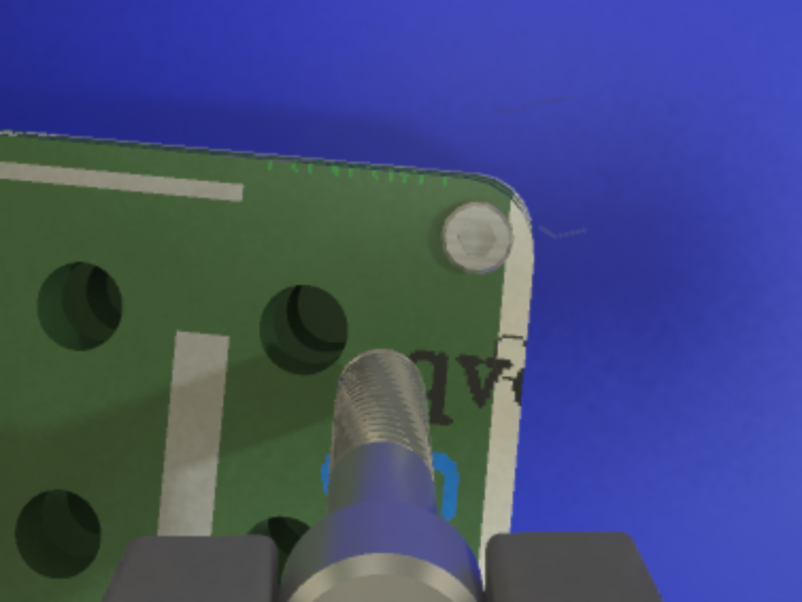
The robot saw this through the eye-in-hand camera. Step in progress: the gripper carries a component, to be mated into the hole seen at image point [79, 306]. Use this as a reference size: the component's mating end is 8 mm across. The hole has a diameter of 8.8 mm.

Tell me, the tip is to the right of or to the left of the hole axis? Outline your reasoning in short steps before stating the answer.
Tip at x=381, y=389, hole at x=79, y=306
Gap along the axis ≈ 9.2 mm
Pushed straight in, it lands at x=391, y=371
Its miss has a component of 312.4 px to the right
Scale that way ≈ 10.06 px/mm
Offset = 312.4 / 10.06 = 31.1 mm
So: right
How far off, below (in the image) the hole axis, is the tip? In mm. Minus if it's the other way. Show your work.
Tip at x=381, y=389, hole at x=79, y=306
Gap along the axis ≈ 9.2 mm
Pushed straight in, it lands at x=391, y=371
Its miss has a component of 61.2 px toward the bottom of the picture
Scale that way ≈ 10.28 px/mm
Offset = 61.2 / 10.28 = 6.0 mm
So: 6.0
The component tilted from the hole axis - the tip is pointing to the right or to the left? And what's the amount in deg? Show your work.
Tip at x=381, y=389
30 mm back along its center line: x=381, y=545
If it were straight, that would be at x=328, y=474
The difference has a component of 51.7 px to the right
At about 15.11 px/mm, that's 51.7 / 15.11 = 3.4 mm
Its back end leans asin(3.4 / 30) = 7° that way, so its tip points to the left
So: 7 deg left
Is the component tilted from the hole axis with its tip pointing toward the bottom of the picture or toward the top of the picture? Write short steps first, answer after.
Tip at x=381, y=389
30 mm back along its center line: x=381, y=545
If it were straight, that would be at x=328, y=474
The difference has a component of 72.4 px toward the bottom of the picture
At about 15.34 px/mm, that's 72.4 / 15.34 = 4.7 mm
Its back end leans asin(4.7 / 30) = 9° that way, so its tip points toward the top of the picture
So: up
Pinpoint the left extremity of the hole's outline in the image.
x=36, y=305
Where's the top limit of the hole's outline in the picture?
x=79, y=262
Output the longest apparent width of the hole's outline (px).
89
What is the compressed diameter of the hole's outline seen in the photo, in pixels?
85
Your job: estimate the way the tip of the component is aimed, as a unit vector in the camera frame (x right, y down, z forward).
[-0.02, -0.13, 0.99]
